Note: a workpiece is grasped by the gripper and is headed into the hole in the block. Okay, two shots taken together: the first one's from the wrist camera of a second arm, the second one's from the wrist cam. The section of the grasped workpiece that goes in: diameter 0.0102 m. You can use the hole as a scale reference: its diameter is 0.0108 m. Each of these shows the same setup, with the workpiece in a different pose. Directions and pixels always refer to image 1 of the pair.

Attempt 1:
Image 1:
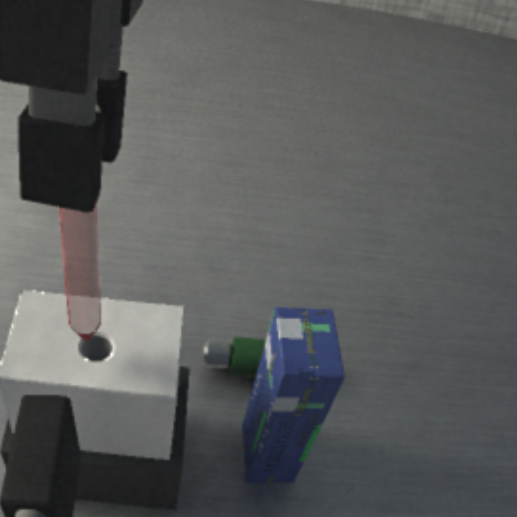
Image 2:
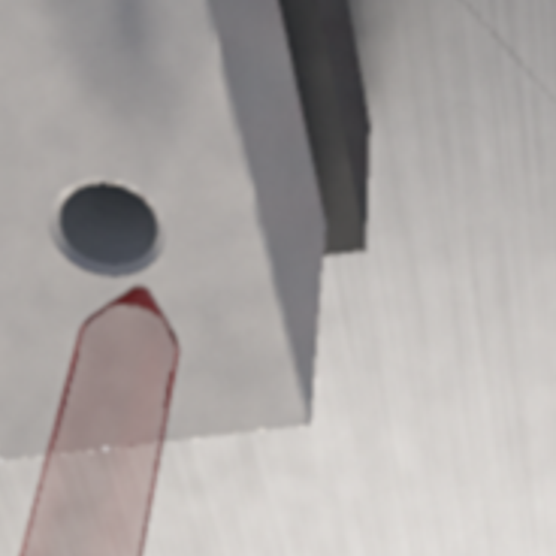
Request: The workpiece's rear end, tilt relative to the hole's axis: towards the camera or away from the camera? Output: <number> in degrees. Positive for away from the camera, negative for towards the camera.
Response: 0
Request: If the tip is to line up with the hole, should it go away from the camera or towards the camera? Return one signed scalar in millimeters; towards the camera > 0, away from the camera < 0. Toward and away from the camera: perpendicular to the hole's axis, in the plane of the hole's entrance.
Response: -3.7
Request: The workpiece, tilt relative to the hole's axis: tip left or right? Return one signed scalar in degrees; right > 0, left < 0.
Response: 0
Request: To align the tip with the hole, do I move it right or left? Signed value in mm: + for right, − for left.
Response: 3.3
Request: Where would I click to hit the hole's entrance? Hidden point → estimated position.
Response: (96, 346)
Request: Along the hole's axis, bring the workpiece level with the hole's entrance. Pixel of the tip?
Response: (87, 356)

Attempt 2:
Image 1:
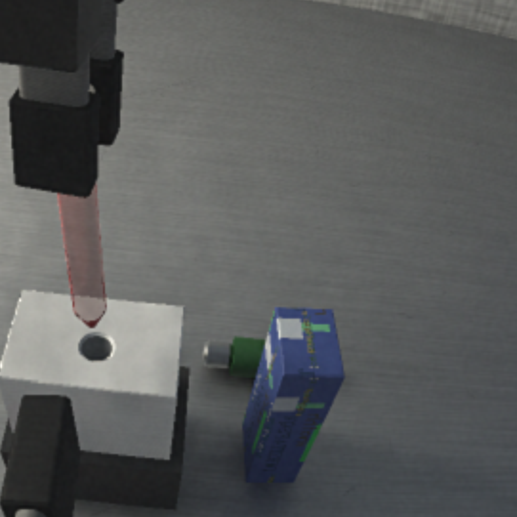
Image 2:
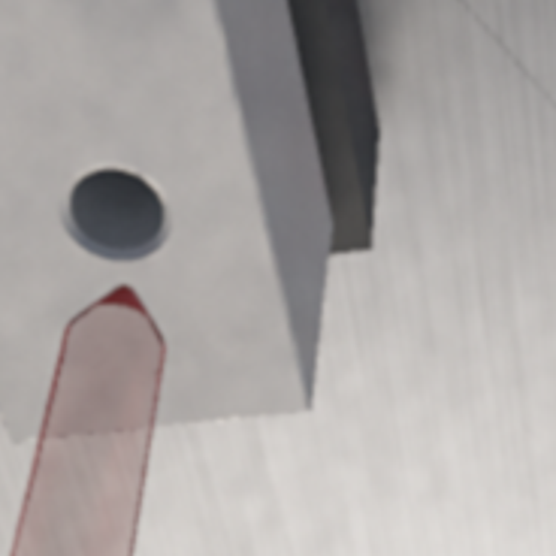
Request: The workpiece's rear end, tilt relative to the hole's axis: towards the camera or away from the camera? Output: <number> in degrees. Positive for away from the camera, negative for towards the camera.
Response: -2
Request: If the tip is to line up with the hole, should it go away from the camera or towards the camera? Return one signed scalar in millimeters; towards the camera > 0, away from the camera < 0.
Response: -3.5
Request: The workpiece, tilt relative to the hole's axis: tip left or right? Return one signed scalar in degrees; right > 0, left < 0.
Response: 2
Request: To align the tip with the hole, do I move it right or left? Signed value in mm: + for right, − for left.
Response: 1.1
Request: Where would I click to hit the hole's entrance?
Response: (96, 346)
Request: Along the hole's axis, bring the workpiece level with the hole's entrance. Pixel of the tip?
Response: (93, 355)

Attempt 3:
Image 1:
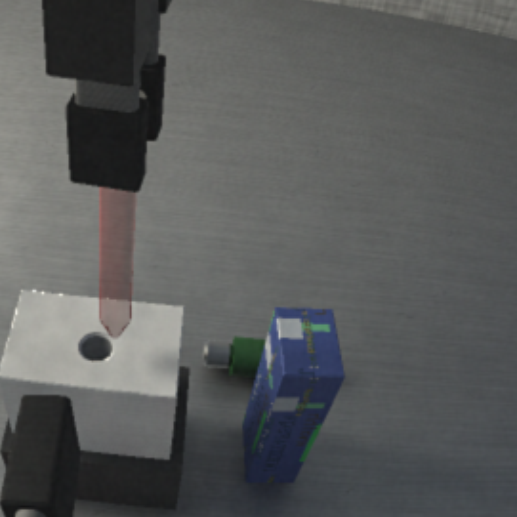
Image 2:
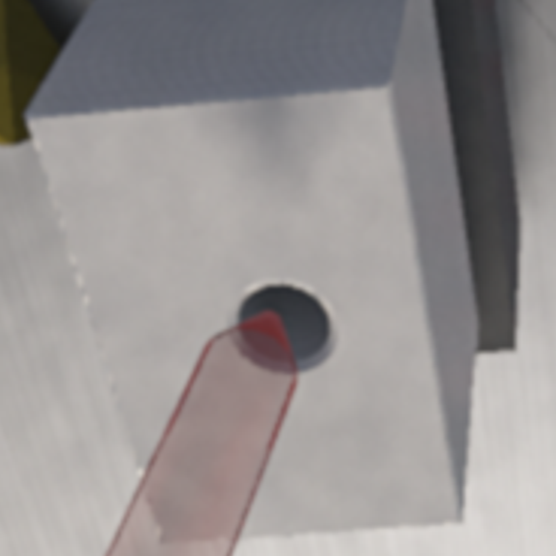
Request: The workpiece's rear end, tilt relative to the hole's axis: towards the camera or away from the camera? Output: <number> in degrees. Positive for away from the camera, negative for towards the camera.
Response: 5
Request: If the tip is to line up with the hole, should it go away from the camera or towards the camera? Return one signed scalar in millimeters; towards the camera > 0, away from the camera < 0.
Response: -2.1
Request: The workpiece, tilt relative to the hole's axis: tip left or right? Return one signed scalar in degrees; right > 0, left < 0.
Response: -1
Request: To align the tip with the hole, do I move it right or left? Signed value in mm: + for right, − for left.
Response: -6.2
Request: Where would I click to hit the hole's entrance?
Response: (96, 346)
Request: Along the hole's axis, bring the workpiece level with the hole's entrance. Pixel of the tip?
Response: (115, 351)

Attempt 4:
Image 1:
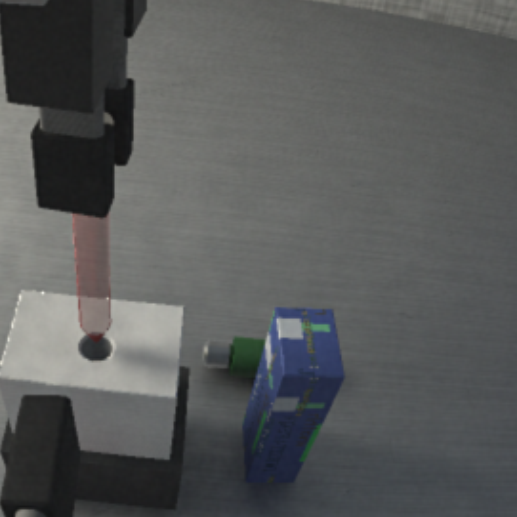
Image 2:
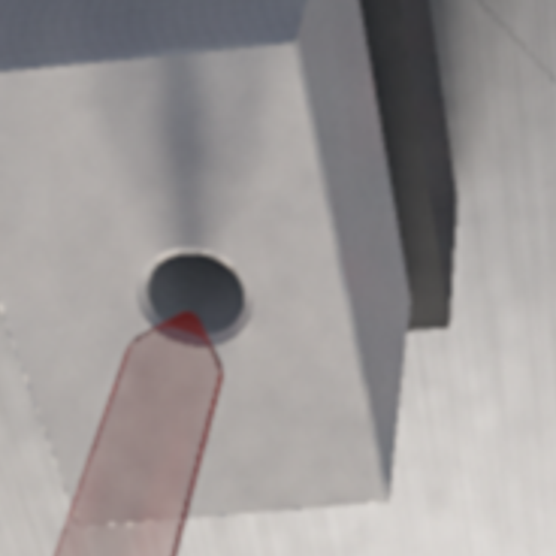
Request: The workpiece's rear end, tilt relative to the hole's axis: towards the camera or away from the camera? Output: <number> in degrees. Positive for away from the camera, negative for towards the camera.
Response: 0
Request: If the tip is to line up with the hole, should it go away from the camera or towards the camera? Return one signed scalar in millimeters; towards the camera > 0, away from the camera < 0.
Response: 0.0
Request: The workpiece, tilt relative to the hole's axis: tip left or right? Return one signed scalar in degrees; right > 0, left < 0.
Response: 0
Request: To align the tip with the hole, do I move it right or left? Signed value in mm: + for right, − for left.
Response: 0.0
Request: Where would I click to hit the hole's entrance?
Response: (96, 346)
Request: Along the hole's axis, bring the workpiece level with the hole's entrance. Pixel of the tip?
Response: (96, 346)
